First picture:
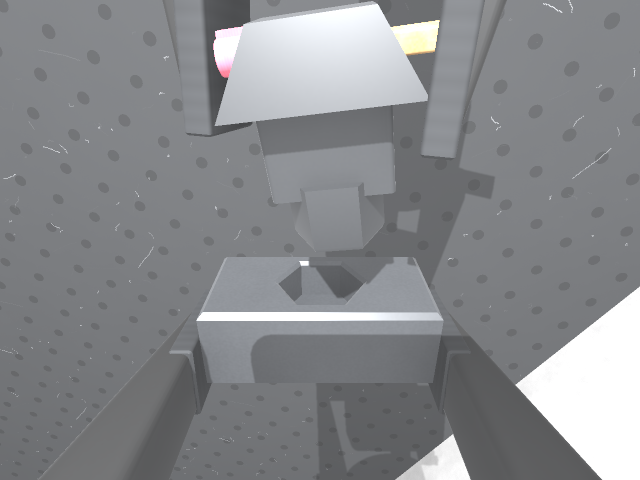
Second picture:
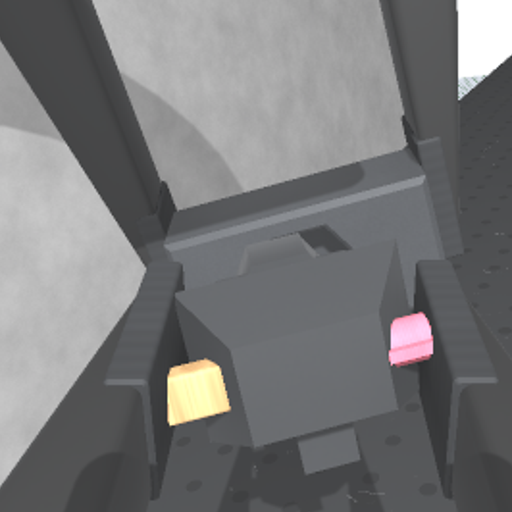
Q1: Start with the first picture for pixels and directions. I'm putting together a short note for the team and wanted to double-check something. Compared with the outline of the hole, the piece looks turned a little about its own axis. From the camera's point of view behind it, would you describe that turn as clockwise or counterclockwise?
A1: Clockwise
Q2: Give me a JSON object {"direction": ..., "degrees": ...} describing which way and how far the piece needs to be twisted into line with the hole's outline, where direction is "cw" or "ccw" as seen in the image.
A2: {"direction": "ccw", "degrees": 4}
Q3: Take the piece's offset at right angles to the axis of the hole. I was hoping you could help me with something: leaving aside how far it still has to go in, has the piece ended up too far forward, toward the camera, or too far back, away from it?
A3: forward
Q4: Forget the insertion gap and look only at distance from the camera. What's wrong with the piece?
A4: Too close to the camera.
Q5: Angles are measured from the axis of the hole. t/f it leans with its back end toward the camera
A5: true
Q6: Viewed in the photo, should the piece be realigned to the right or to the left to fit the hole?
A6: Left
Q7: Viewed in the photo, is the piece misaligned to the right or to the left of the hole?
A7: Right
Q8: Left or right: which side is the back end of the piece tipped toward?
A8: Left
